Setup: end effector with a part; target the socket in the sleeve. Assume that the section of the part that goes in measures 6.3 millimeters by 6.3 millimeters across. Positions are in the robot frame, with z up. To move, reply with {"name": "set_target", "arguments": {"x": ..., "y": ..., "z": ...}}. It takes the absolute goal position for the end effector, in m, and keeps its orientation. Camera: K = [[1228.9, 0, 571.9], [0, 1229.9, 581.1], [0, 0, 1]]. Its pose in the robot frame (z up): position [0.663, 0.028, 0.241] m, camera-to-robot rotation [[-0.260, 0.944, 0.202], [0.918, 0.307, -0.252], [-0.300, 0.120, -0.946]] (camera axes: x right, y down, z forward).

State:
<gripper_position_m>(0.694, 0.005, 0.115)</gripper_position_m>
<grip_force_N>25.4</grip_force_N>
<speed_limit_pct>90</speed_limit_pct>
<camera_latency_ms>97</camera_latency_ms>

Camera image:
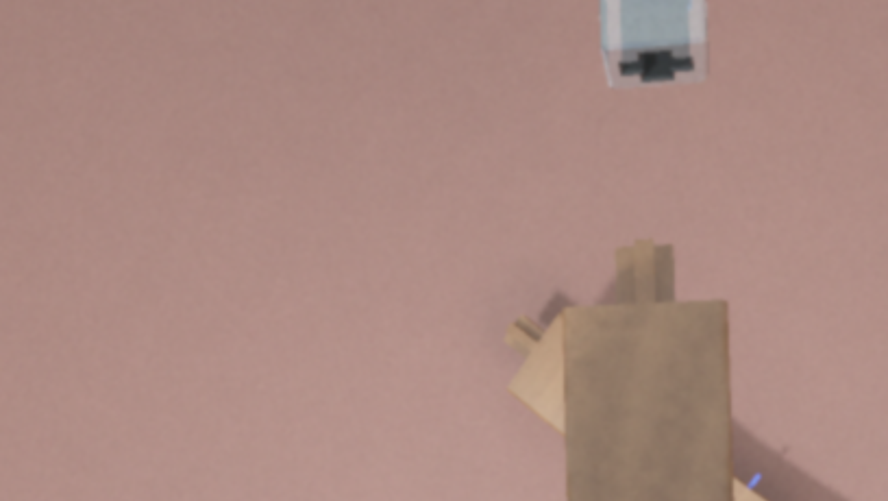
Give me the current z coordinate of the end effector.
0.115
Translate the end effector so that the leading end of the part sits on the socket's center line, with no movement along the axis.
{"name": "set_target", "arguments": {"x": 0.693, "y": 0.007, "z": 0.117}}
